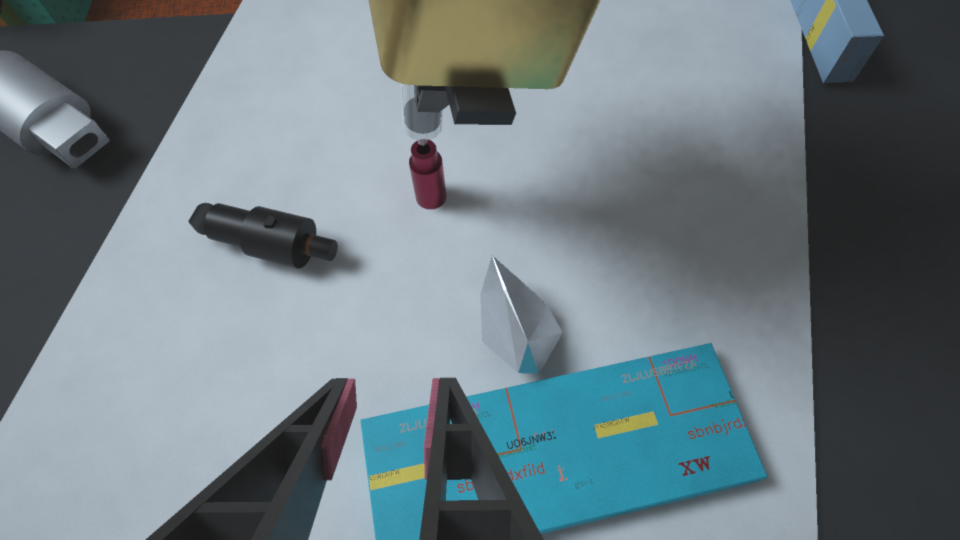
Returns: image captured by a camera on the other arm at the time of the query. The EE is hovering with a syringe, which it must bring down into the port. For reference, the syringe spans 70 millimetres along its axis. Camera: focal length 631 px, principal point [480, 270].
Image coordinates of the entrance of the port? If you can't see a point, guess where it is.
[423, 149]

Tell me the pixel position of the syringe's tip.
[422, 142]

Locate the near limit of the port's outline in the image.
[424, 154]

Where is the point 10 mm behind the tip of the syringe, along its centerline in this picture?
[422, 127]

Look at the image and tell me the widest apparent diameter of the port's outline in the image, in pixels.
14

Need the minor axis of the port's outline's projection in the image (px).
11

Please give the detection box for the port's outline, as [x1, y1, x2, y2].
[416, 143, 430, 154]

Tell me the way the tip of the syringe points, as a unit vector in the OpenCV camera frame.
[-0.09, 0.48, 0.87]

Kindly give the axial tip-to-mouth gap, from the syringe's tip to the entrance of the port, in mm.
6.5

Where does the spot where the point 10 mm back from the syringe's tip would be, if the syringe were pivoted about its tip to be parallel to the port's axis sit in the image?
[419, 127]

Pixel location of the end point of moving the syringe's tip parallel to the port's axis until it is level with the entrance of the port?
[423, 151]

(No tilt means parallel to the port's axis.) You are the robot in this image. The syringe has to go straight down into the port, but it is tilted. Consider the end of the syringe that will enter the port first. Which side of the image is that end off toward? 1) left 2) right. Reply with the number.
1

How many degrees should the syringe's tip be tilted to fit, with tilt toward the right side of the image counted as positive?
6°

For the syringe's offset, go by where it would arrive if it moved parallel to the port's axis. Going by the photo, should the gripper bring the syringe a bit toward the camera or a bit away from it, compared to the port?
A bit away from the camera, 1.4 mm.

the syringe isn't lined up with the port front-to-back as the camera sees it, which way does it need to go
back, away from the camera

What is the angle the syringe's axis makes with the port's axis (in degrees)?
6
